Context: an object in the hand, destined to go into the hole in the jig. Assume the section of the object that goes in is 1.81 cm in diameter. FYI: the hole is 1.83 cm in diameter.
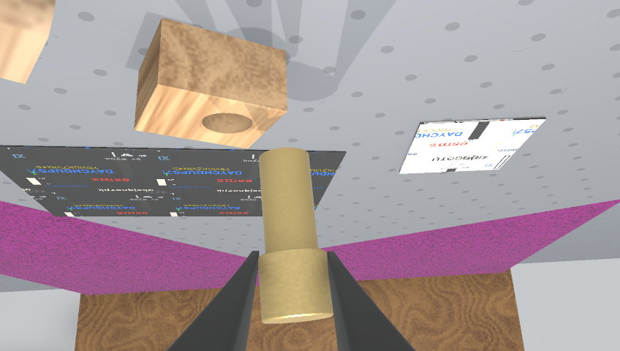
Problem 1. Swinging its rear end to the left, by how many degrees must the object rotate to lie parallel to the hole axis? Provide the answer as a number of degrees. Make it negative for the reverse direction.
3
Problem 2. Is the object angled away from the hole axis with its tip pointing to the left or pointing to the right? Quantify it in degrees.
left, 3°
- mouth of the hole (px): [227, 125]
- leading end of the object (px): [283, 157]
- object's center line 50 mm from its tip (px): [296, 298]
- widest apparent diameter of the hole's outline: 50 px
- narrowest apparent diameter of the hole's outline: 21 px
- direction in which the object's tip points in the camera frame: [-0.10, -0.94, 0.34]
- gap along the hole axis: 13.4 mm
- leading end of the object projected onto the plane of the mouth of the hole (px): [282, 123]
